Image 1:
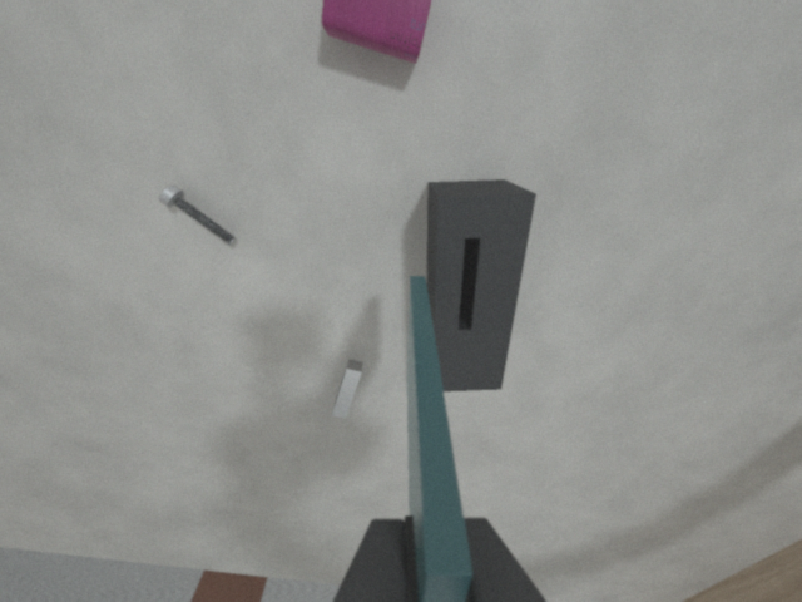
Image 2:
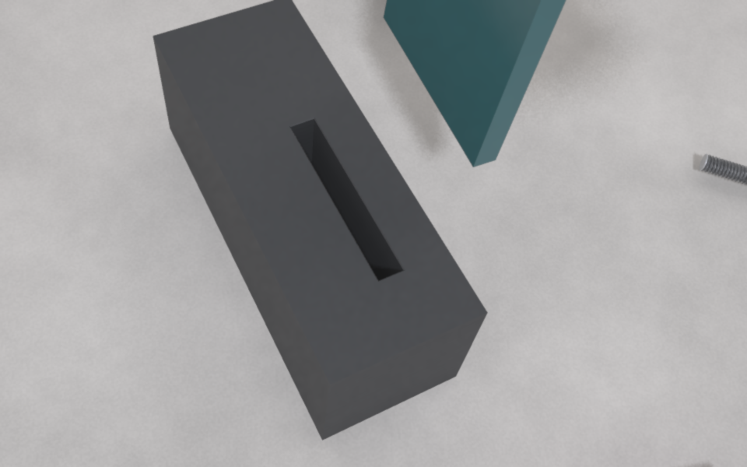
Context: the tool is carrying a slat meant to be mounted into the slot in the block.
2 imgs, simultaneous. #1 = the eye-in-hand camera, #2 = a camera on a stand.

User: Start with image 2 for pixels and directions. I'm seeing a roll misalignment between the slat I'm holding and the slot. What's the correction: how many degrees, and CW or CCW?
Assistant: 3° CCW
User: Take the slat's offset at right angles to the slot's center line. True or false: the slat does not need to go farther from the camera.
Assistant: True
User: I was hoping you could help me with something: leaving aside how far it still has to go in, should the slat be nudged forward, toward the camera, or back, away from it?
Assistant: forward
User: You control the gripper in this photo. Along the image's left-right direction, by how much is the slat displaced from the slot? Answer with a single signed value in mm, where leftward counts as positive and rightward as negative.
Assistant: -17.4 mm
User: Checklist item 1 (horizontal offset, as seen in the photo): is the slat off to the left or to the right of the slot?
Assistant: Right
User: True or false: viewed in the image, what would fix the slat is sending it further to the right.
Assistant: False
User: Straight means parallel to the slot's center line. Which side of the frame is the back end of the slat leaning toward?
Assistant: Right
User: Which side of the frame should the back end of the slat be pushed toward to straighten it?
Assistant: Left
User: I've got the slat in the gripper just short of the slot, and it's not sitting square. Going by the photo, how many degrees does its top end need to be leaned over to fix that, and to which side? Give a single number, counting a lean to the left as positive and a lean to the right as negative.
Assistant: 2°
